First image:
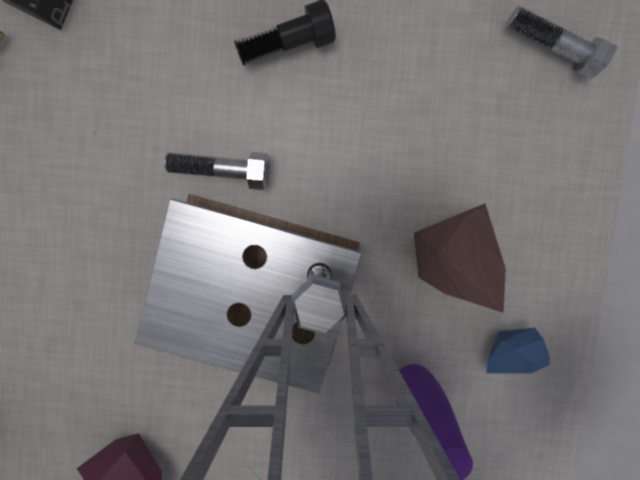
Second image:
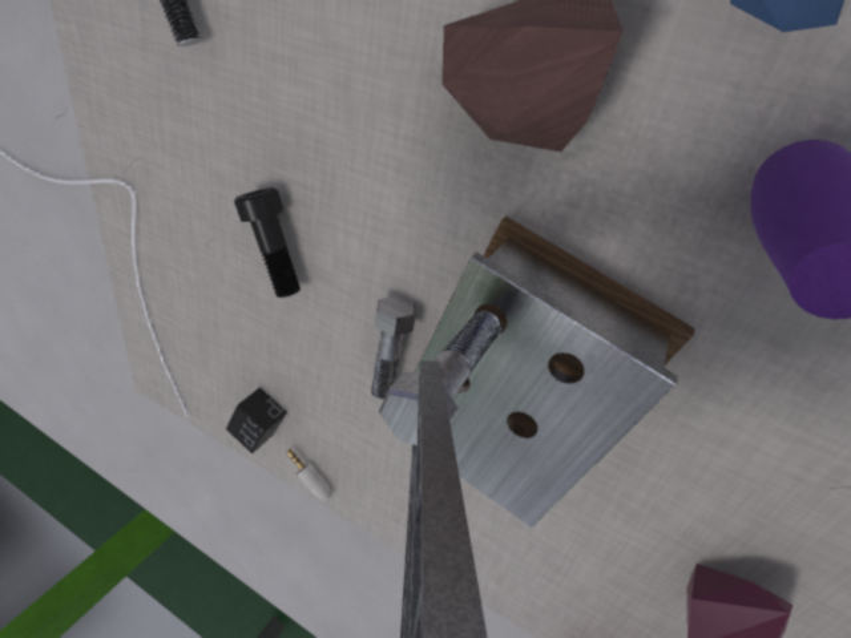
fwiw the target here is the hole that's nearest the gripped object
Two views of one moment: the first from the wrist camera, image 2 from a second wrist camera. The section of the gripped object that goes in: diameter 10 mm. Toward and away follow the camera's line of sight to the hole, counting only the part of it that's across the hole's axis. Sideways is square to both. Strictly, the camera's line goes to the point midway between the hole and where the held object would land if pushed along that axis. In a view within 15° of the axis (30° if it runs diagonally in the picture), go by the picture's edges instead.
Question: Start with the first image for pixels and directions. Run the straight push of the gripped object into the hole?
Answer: Yes. It's lined up and straight, so guide it straight in.
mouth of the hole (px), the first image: [319, 275]
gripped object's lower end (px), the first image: [319, 276]
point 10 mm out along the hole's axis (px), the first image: [319, 279]
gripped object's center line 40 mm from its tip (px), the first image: [319, 300]
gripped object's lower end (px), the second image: [486, 324]
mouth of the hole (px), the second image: [490, 319]
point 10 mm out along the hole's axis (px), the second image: [477, 335]
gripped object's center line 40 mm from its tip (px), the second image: [425, 400]
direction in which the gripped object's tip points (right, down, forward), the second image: [0.46, -0.45, 0.76]
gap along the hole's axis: 3.4 mm
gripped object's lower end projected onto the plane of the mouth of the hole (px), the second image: [490, 319]
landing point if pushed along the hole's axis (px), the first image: [319, 275]
